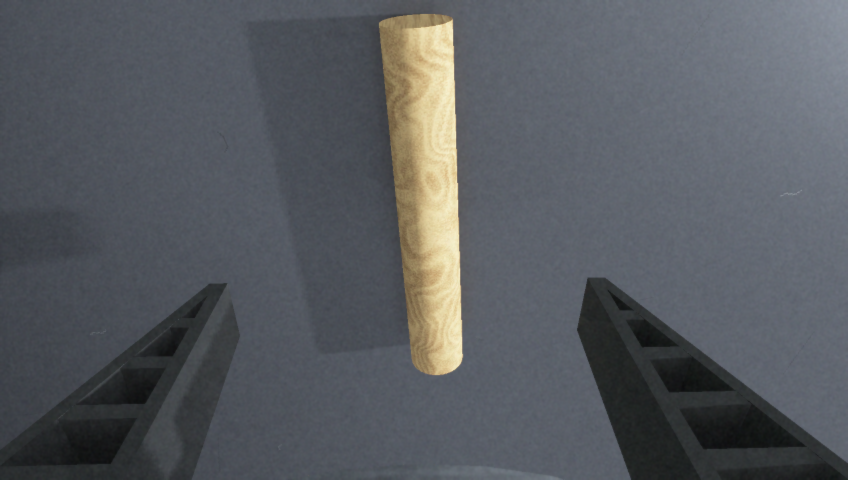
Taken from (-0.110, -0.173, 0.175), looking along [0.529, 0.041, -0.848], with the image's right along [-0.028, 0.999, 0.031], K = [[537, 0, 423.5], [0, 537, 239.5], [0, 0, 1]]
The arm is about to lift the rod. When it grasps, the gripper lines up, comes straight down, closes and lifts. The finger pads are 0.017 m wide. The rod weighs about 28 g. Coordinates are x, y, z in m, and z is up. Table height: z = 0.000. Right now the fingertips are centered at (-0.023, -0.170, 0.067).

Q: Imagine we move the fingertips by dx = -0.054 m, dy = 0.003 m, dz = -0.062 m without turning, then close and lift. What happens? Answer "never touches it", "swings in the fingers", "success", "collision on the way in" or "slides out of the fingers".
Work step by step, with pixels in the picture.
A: Open fingertips: (270, 37) and (565, 36)
Their height above the table: 0.005 m
Way in: clear.
The fingers overlap it by 0.016 m from their tips.
Width at the pads: 0.021 m
Once gripped, the pads press on it head-on.
Weight: about 28 g
Center of mass: (428, 219), 0.061 m horizontally from the middle of where it's gripped
The pads can hold that.
Answer: success

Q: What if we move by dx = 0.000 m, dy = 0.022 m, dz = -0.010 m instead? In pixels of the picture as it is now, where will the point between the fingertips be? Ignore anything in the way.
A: (489, 284)

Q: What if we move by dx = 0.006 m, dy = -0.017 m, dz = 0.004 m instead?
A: (341, 333)

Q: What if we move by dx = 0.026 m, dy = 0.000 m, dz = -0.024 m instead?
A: (407, 324)

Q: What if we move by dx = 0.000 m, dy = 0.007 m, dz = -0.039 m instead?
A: (429, 228)

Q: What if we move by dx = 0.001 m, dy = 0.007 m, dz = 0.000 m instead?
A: (434, 310)

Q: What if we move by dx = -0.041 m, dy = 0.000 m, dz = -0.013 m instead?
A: (411, 136)

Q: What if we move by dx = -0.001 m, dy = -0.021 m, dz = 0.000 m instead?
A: (326, 303)

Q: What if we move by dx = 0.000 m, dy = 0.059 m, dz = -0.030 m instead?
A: (601, 245)
